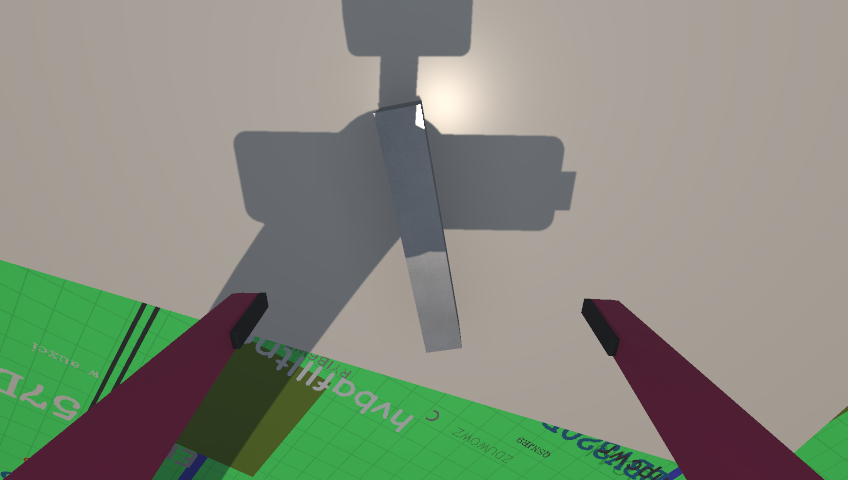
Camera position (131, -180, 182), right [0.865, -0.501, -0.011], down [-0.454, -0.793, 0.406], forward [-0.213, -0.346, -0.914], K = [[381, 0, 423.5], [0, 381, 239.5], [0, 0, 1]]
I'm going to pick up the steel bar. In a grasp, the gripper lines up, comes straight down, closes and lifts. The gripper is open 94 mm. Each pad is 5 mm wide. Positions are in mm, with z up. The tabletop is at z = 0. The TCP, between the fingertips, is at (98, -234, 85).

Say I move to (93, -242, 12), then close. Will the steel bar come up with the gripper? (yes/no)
yes

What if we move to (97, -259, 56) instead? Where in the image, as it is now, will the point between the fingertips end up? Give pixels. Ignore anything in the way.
(454, 311)

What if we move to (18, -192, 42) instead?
(204, 249)
